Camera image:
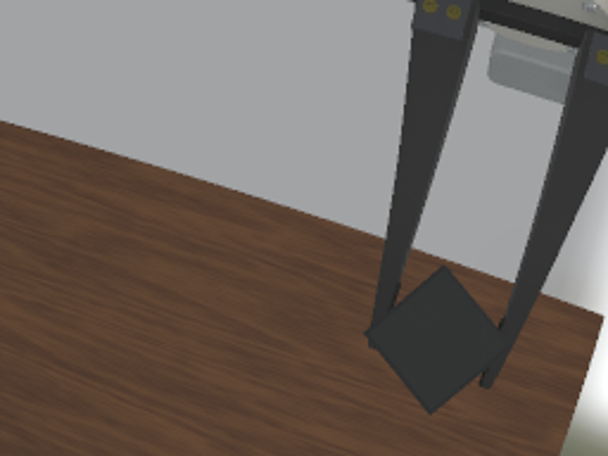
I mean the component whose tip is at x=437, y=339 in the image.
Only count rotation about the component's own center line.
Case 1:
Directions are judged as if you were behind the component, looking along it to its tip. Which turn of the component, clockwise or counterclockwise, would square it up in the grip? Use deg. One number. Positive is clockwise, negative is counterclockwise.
31.2

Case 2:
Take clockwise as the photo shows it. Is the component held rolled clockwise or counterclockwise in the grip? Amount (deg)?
Clockwise, 31.2°

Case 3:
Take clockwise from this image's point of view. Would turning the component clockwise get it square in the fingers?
No

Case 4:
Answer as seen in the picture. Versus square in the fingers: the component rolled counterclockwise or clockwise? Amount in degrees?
Clockwise, 31.2°
